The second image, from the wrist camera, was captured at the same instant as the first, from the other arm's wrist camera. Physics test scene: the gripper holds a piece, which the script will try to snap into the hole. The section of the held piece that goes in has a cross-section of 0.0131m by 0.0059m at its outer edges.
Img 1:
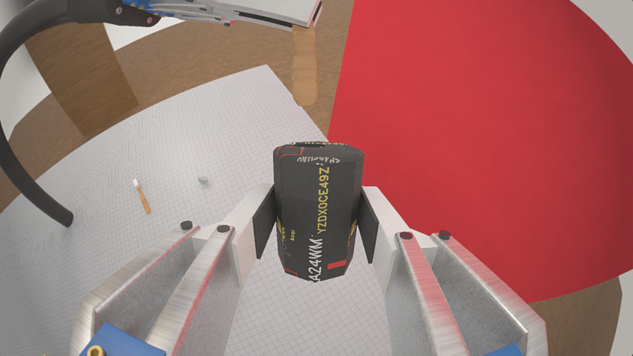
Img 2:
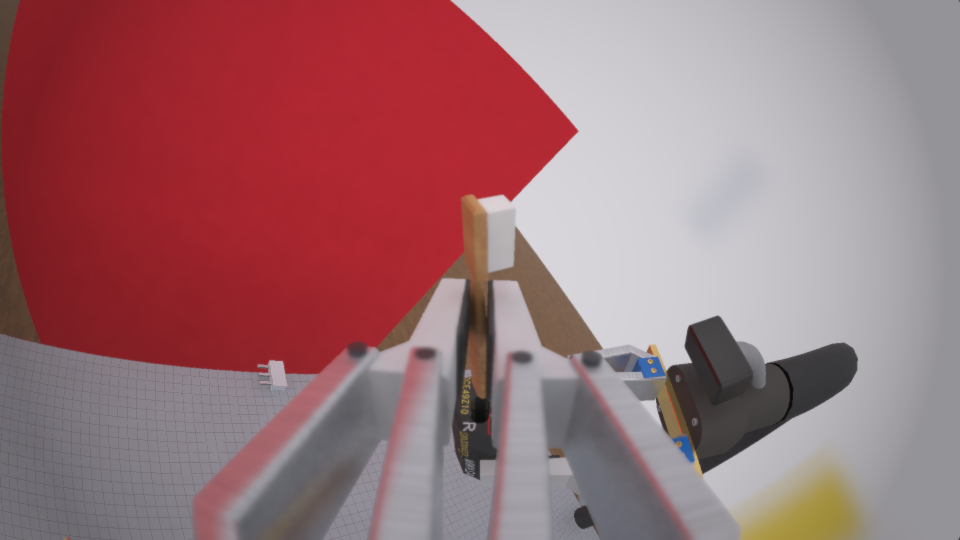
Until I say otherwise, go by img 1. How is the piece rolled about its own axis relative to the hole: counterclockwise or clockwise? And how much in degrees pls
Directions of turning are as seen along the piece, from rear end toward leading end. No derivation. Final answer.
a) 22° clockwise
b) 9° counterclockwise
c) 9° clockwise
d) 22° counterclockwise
d
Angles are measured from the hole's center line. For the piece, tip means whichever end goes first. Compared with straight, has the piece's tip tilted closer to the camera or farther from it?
Closer to the camera.
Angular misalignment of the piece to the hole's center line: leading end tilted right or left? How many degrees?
3° right
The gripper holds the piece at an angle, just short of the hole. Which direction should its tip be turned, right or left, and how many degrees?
Left, 3 degrees
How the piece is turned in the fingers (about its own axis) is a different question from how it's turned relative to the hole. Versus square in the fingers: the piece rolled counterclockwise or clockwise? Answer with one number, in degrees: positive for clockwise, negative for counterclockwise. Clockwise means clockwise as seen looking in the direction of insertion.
-22
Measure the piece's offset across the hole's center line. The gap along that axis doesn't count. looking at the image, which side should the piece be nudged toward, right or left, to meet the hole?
right
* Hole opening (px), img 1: (309, 145)
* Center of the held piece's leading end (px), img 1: (305, 105)
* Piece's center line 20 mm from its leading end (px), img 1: (304, 68)
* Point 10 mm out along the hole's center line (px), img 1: (309, 127)
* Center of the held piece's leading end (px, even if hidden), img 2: (480, 391)
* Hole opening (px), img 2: (479, 409)
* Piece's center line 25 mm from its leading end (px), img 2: (479, 360)
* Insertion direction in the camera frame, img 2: [0.00, 0.81, 0.58]
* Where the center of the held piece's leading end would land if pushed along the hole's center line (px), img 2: (480, 413)
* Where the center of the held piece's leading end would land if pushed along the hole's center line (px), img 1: (305, 145)
